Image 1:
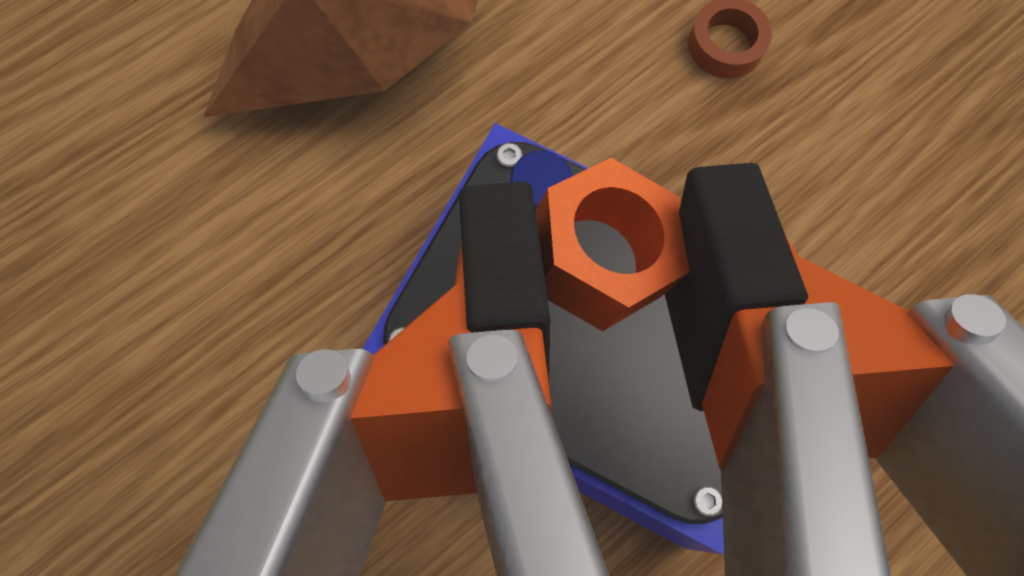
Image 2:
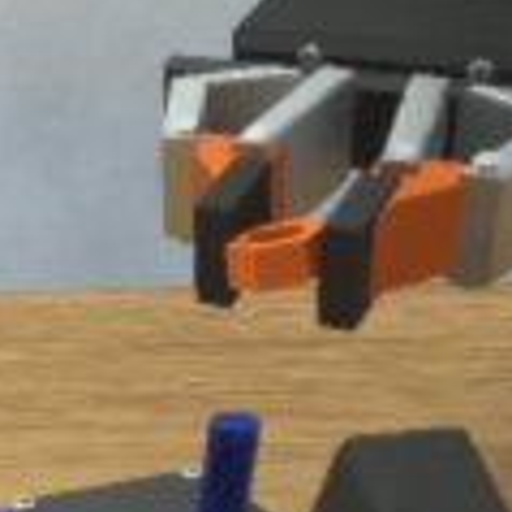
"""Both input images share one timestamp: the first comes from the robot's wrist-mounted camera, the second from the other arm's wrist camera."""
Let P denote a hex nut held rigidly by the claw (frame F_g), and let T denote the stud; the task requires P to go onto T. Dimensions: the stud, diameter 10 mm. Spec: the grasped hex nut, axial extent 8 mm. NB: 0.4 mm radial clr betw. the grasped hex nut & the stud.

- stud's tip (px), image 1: [541, 178]
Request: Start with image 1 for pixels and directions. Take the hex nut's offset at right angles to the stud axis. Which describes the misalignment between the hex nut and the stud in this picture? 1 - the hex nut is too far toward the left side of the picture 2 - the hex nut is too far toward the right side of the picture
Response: 2
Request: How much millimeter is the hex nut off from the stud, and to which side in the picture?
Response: 9.6 mm to the right
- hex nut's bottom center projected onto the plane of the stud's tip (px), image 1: [575, 306]
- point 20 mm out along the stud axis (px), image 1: [551, 113]
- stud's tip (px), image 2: [235, 420]
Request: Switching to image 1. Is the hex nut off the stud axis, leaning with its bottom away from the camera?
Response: no
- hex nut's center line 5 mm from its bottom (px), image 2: [277, 252]
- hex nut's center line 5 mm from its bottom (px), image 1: [608, 242]
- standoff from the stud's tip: 21.4 mm
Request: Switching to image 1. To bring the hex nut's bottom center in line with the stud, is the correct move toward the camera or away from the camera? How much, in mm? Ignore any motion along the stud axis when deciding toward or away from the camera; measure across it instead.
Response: 18.7 mm away
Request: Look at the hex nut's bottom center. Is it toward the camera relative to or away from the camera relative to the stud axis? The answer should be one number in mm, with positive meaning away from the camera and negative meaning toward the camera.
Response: -18.7
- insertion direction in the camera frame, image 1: [-0.02, 0.28, 0.96]
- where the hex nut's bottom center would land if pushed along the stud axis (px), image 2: [265, 385]
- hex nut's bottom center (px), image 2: [280, 278]
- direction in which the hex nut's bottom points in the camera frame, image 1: [-0.23, 0.37, 0.90]
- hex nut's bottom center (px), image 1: [594, 260]
